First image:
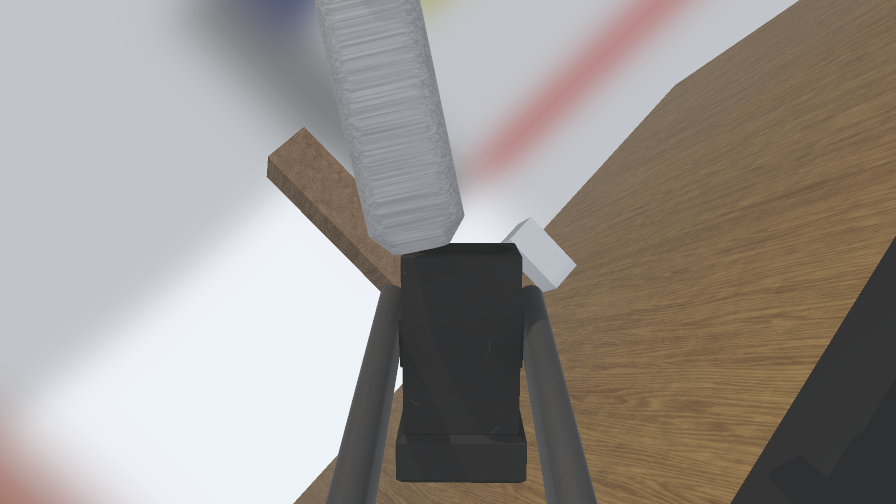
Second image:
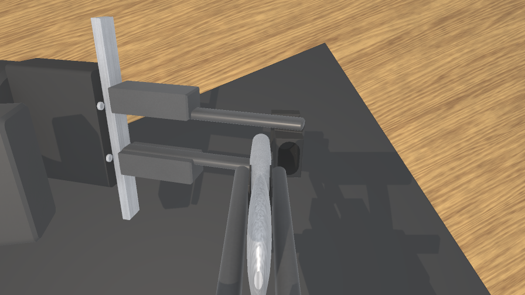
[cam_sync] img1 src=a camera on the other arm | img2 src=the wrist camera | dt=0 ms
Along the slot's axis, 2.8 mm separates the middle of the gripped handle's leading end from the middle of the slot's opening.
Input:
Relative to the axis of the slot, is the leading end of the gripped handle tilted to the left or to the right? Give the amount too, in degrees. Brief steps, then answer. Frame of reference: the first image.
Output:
Leading end at [421, 248]
30 mm back along its center line: [382, 72]
If it were straight, that would be at [419, 68]
The difference has a component of 37.1 px to the left
At about 6.1 px/mm, that's 37.1 / 6.1 = 6.1 mm
Its tail end leans asin(6.1 / 30) = 12° that way, so its leading end points to the right
Final answer: Right, 12°

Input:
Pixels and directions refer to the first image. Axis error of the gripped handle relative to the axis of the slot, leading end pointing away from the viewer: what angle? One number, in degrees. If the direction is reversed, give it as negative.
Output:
0

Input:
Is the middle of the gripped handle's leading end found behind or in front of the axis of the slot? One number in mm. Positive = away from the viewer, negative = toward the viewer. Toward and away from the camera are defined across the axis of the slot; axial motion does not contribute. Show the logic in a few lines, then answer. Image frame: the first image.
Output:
The first image: leading end at [421, 248], slot at [461, 248]
The second image: leading end at [260, 148], slot at [288, 158]
Let g be the gap along the axis, d the offset away from the first image's camera, and s the offset to the right in the first image
s ≈ -7.4 mm
In the first image it looks 0.1 mm out along the axis: 0.98 g + 0.18 d + 0.01 s = 0.1
In the second image it looks -13.4 mm across the axis (right is positive): 0.99 d - 0.16 s = -13.4
Solving: g = 2.9 mm, d = -14.7 mm
Final answer: -14.7

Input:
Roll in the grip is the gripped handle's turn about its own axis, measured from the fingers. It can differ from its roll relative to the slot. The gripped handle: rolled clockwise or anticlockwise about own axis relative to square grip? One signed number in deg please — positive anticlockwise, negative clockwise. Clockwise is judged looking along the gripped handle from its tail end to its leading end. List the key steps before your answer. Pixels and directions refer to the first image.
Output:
Across its leading end, its midline runs from [393, 253] to [450, 242]
Square in the fingers, that would run from [393, 253] to [450, 242]
So it's rolled about 0°
Final answer: 0

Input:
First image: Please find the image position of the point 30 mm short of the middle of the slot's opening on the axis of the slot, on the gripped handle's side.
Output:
[461, 92]

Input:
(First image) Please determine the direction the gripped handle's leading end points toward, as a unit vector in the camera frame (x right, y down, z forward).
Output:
[0.21, 0.96, 0.19]

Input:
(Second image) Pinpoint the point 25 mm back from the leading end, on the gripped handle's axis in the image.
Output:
[260, 159]

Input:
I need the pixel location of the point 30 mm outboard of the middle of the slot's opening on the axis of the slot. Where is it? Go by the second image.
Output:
[292, 186]

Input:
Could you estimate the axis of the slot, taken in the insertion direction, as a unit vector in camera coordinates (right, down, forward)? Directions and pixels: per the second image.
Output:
[0.00, -0.41, 0.91]

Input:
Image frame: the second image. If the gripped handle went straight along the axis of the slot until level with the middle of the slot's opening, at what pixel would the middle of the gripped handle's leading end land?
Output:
[260, 146]

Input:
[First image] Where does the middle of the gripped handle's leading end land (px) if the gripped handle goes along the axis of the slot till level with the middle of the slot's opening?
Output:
[421, 264]

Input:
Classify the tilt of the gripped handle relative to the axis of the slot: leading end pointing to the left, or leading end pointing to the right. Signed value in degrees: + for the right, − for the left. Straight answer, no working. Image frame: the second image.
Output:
-1

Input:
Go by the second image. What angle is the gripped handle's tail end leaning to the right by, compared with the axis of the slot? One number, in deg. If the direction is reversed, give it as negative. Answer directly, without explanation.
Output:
+1

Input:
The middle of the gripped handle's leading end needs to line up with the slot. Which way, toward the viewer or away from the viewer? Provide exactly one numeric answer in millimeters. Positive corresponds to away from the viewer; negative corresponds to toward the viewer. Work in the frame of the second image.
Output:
+8.4

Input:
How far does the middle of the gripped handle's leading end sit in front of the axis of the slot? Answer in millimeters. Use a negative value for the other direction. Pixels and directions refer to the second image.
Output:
+8.4
